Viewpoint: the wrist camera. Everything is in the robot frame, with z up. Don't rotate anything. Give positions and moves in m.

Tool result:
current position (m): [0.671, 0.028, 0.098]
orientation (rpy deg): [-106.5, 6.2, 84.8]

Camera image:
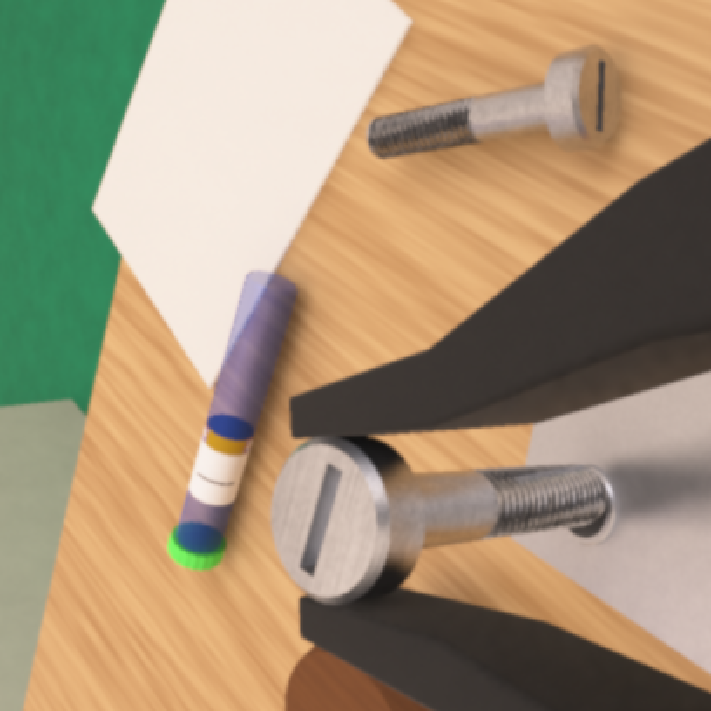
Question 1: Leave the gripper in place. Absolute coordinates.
[0.671, 0.028, 0.098]
